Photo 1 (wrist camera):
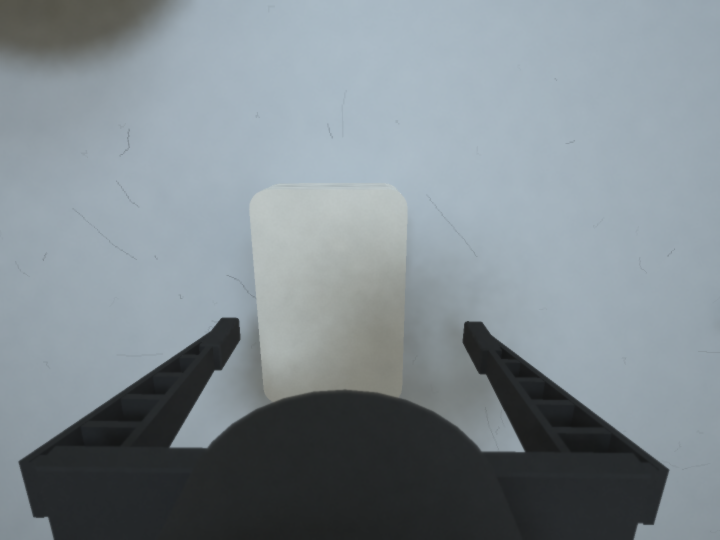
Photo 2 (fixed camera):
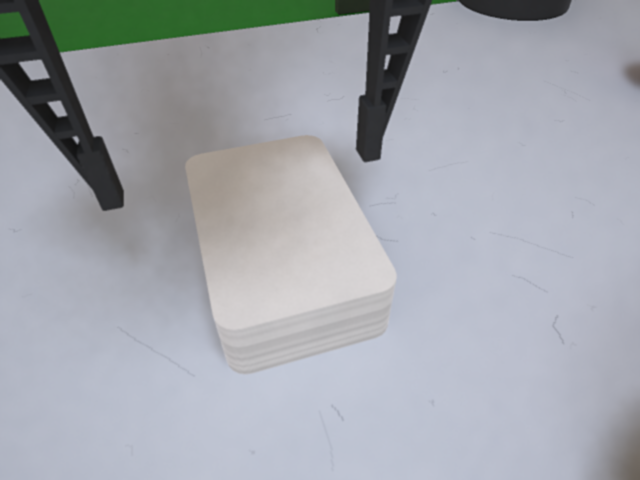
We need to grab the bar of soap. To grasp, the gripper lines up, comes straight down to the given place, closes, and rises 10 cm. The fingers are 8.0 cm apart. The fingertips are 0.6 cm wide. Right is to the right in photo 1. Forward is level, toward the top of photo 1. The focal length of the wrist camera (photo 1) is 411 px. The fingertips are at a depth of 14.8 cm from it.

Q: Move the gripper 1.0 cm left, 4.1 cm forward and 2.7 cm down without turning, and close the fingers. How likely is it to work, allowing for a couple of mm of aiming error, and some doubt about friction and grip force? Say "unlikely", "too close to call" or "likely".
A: likely
